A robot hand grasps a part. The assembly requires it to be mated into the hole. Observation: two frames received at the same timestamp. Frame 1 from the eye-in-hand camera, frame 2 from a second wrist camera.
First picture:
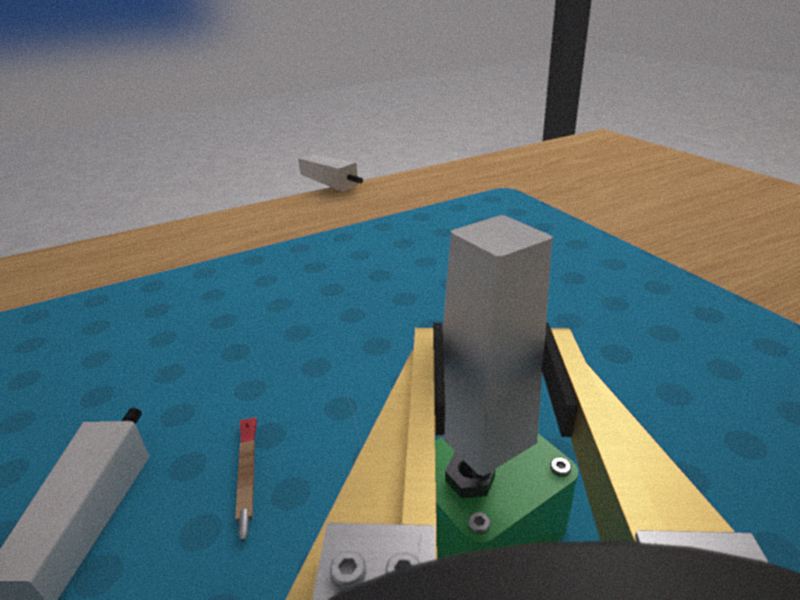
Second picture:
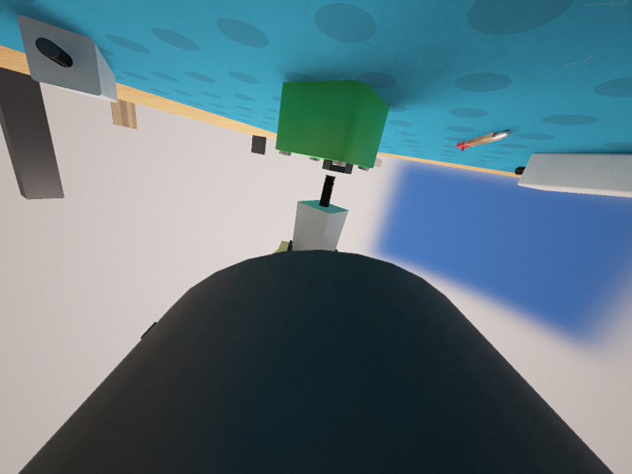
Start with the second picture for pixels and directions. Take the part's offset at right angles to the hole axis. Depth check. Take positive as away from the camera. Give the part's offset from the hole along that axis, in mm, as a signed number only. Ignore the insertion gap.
-4.5

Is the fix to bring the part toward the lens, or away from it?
Away from the lens, 4.5 mm.

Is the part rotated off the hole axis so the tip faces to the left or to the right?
right

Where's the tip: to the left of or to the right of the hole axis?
left

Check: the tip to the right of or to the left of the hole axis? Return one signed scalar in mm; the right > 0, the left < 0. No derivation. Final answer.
-2.6
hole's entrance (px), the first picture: (470, 468)
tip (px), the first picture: (481, 474)
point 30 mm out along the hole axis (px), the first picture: (472, 397)
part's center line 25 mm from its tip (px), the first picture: (486, 412)
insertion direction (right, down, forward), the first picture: [0.05, 0.84, 0.54]
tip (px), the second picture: (330, 175)
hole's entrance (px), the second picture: (336, 171)
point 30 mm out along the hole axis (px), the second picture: (325, 224)
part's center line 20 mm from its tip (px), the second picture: (322, 212)
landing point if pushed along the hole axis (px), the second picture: (331, 170)
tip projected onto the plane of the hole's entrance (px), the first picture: (481, 479)

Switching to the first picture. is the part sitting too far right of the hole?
yes

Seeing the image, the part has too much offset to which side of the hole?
The right
